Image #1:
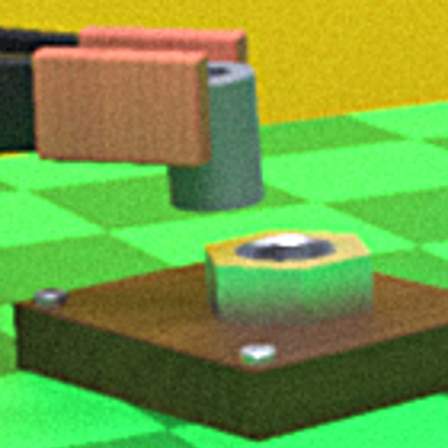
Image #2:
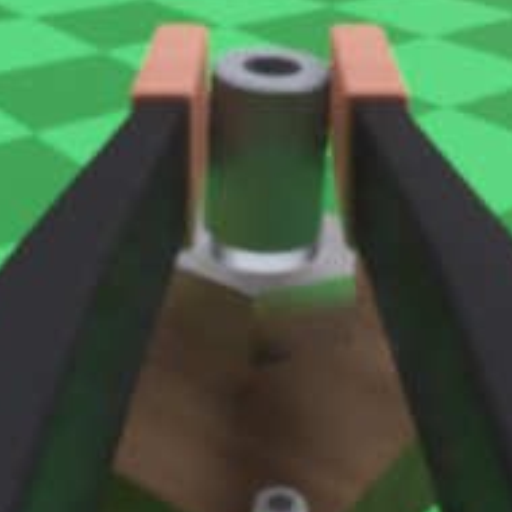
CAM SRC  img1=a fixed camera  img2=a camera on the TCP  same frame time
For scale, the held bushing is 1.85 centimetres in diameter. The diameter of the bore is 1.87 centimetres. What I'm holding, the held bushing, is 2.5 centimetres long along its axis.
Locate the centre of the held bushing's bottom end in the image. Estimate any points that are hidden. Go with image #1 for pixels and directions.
[217, 200]
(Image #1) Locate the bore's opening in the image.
[286, 249]
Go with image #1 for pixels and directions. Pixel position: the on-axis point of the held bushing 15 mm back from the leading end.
[210, 122]
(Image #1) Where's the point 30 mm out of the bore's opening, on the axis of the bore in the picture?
[279, 92]
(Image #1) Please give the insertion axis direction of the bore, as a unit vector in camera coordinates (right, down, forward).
[0.03, 0.91, 0.41]
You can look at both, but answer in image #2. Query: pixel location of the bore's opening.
[264, 240]
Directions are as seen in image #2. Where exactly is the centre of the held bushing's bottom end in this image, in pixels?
[262, 223]
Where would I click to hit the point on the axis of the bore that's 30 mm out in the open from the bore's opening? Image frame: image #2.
[268, 61]
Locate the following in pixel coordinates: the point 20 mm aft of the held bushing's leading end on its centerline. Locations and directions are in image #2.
[270, 95]
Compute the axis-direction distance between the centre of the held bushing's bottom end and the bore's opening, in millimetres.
9.2 mm
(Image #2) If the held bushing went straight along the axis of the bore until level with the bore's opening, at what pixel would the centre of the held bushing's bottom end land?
[261, 282]
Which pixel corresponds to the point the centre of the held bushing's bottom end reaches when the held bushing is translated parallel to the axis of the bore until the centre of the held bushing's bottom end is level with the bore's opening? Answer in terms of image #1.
[220, 247]
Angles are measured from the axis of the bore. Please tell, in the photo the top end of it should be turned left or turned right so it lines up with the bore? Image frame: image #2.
left
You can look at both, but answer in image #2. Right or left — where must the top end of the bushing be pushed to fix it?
It must be pushed to the left.
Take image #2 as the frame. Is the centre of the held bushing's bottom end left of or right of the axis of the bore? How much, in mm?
Left, 0.3 mm
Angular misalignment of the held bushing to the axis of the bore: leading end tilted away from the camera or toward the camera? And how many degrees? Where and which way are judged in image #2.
Away, 1.6°
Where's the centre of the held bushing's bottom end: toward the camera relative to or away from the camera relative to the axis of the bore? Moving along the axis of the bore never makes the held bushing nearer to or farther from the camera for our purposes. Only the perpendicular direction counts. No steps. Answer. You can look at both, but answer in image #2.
Toward
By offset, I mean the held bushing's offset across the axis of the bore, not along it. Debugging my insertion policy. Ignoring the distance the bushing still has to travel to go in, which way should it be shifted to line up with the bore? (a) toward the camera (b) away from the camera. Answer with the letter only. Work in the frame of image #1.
a
